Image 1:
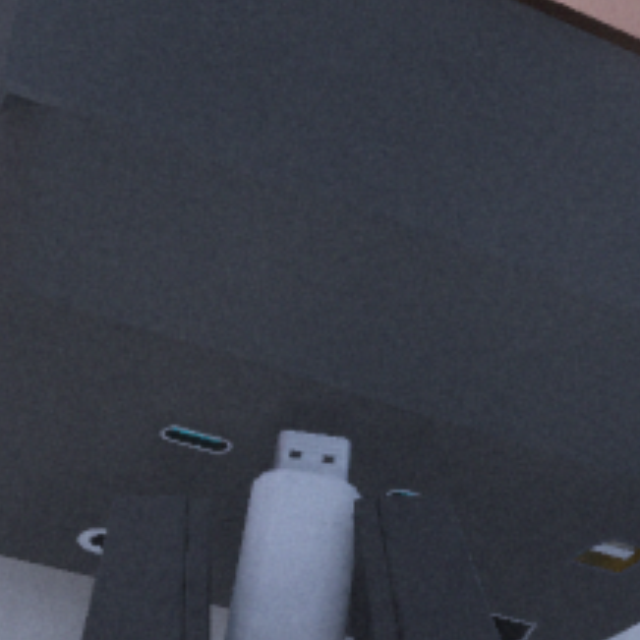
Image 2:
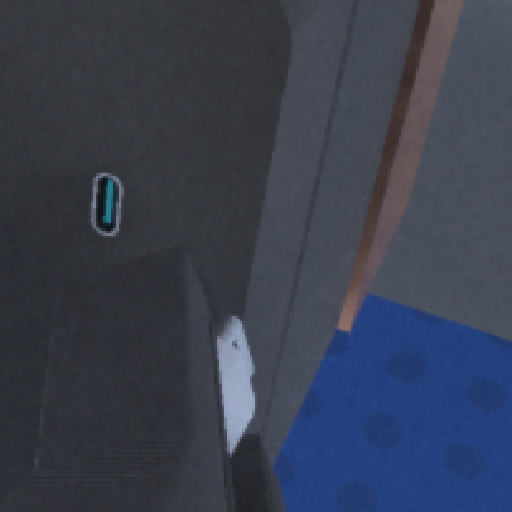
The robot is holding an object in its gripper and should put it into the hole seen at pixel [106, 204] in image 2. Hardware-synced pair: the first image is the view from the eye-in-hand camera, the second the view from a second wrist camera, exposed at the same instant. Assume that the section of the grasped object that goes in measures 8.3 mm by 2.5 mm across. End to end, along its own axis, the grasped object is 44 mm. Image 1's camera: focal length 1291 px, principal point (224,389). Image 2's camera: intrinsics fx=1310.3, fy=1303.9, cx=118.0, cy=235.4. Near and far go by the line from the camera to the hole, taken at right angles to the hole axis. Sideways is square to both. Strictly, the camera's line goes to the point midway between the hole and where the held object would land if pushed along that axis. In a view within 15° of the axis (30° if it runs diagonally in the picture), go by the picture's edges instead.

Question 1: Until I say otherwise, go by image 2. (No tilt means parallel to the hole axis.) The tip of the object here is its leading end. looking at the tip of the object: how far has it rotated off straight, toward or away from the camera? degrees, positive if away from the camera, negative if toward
+7.4°
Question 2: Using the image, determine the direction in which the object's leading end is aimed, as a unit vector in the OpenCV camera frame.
[0.40, -0.45, 0.80]
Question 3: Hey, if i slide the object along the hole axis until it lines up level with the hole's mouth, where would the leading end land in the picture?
(265,295)
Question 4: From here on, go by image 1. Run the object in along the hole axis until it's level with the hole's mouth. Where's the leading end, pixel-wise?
(315,368)
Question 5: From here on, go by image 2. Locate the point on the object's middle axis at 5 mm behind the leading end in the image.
(223,369)
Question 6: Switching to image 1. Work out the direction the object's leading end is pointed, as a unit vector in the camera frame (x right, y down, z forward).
[0.17, -0.79, 0.59]
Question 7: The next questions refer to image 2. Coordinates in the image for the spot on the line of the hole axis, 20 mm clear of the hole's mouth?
(31,304)
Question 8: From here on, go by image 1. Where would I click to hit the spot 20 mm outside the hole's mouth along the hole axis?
(187,583)
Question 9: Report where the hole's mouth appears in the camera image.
(196,439)
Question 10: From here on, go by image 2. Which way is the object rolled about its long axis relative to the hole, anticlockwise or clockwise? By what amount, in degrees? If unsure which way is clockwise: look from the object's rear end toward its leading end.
Anticlockwise, 25.2°
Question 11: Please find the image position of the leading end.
(238,345)
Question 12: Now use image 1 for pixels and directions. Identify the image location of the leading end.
(315,438)
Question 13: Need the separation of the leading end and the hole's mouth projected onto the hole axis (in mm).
9.5 mm
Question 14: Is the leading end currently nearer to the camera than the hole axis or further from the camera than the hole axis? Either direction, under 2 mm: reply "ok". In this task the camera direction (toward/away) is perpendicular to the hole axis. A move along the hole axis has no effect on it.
Nearer
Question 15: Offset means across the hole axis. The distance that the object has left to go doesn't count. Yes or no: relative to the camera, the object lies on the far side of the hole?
No
